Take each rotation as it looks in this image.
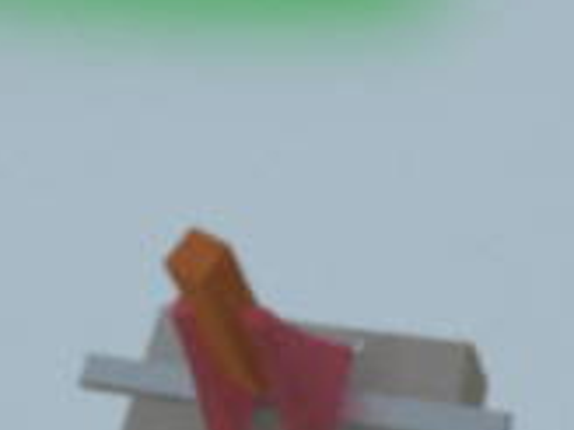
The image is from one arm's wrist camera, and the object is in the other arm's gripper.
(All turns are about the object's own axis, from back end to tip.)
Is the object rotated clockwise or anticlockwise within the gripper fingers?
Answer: clockwise
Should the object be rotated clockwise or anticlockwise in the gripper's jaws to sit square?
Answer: anticlockwise
